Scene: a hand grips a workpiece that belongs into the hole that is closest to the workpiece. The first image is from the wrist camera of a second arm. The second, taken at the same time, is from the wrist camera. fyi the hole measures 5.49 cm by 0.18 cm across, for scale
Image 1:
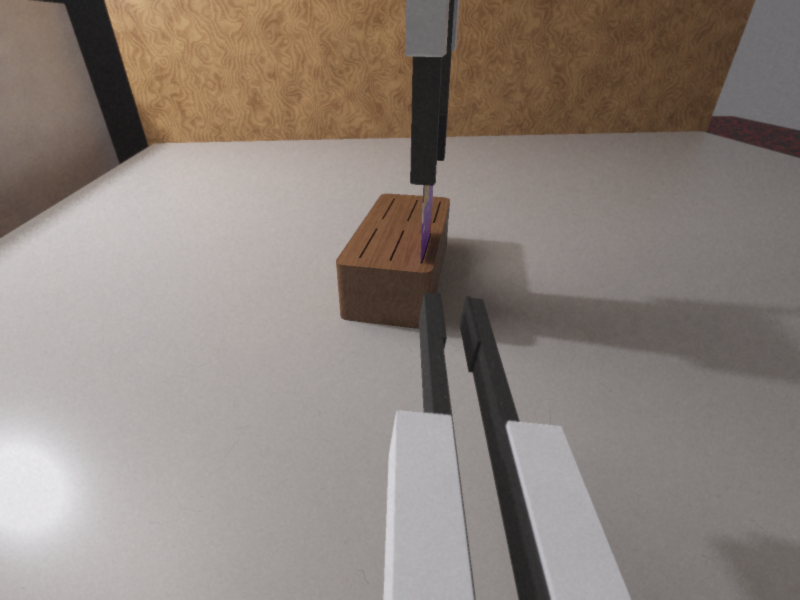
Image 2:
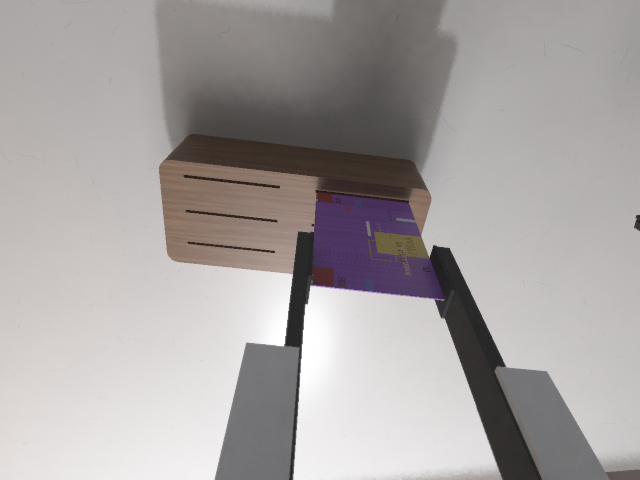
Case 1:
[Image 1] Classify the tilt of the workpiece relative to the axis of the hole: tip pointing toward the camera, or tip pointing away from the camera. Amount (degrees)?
0°
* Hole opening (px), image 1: [426, 247]
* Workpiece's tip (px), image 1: [426, 245]
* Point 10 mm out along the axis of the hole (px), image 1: [426, 234]
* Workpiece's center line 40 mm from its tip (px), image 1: [428, 194]
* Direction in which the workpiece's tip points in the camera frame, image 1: [0.00, 0.85, 0.53]
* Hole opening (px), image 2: [362, 196]
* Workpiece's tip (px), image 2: [362, 198]
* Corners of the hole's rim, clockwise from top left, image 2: [316, 190], [408, 200], [407, 203], [316, 192]
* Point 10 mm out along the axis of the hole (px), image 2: [363, 204]
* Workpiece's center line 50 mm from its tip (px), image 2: [370, 244]
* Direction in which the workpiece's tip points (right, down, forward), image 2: [0.02, -0.52, 0.85]
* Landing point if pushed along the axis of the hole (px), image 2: [362, 197]
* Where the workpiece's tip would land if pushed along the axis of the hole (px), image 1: [425, 247]
